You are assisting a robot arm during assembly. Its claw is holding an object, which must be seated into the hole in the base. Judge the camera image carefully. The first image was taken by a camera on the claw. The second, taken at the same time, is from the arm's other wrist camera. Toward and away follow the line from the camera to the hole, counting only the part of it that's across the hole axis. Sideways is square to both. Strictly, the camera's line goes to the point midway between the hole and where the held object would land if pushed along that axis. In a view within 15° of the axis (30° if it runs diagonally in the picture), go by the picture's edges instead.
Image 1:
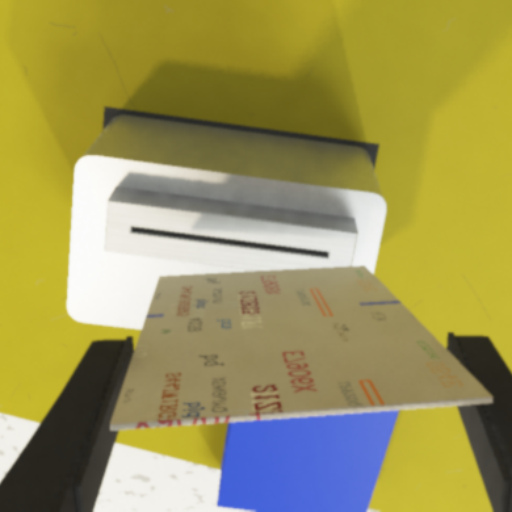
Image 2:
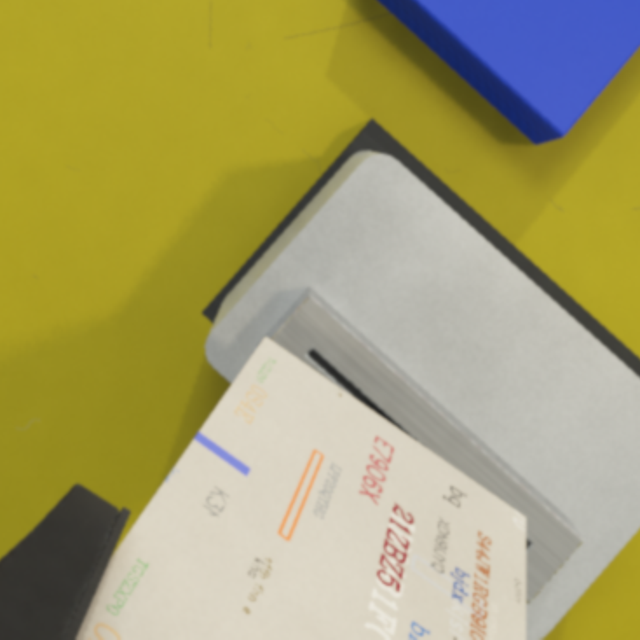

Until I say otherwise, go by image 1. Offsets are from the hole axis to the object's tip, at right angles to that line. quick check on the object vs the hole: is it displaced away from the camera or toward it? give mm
away from the camera, 1.9 mm

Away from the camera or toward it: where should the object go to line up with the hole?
Toward it

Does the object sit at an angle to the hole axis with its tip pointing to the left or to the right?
left

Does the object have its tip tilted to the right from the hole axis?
no

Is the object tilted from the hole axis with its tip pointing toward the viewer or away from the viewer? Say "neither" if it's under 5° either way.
away

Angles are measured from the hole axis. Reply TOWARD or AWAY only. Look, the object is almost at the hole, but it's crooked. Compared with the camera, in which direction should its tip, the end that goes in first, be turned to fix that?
TOWARD

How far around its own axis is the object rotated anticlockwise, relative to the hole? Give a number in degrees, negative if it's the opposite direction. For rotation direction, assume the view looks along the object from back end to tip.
9.0

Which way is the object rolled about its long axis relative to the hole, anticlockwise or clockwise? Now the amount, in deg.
anticlockwise, 9.0°
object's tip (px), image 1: (263, 271)
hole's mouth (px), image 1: (230, 242)
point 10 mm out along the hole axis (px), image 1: (227, 260)
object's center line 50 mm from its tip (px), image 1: (282, 332)
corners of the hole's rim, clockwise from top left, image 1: (133, 227), (326, 252), (325, 257), (133, 232)
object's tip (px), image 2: (392, 426)
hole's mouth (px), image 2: (419, 450)
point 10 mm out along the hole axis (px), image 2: (427, 469)
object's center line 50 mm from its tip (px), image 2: (335, 623)
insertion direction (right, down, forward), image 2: [-0.02, 0.01, 1.00]
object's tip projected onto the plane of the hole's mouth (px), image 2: (386, 408)
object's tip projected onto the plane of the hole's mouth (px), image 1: (264, 252)
